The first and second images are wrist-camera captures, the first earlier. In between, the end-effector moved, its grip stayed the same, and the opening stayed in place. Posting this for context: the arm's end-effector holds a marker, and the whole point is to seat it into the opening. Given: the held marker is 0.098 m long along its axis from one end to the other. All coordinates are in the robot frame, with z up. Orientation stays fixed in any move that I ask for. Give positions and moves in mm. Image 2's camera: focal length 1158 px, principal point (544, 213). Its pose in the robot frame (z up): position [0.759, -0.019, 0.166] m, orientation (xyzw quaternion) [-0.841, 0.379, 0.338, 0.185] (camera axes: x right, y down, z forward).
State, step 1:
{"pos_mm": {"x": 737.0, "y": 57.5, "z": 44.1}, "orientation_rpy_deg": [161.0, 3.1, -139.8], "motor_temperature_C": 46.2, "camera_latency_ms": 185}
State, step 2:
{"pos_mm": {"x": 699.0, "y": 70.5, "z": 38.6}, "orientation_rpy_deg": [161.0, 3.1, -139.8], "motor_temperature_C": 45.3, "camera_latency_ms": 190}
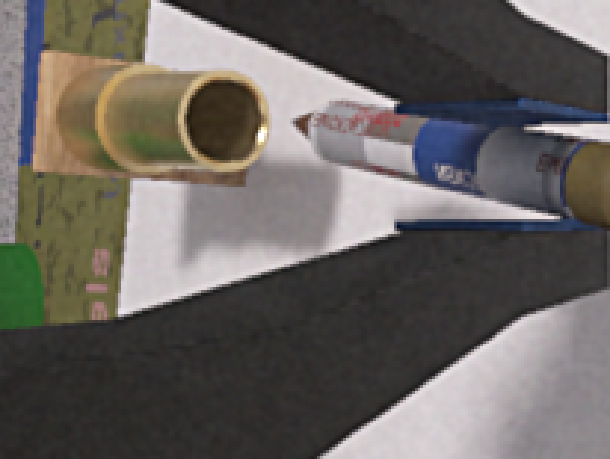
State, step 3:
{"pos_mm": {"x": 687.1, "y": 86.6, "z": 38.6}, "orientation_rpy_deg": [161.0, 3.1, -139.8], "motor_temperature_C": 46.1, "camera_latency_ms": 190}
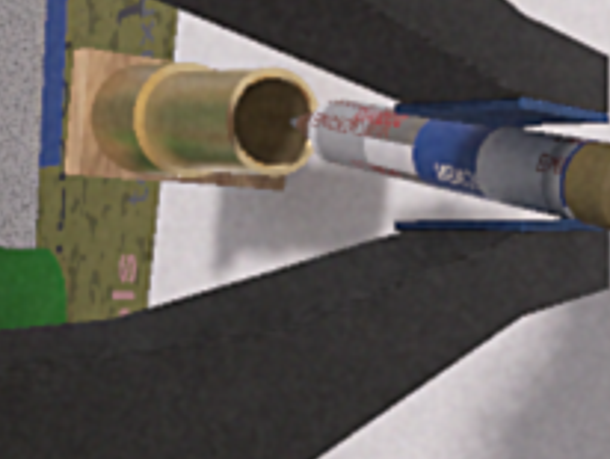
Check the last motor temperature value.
46.1 C
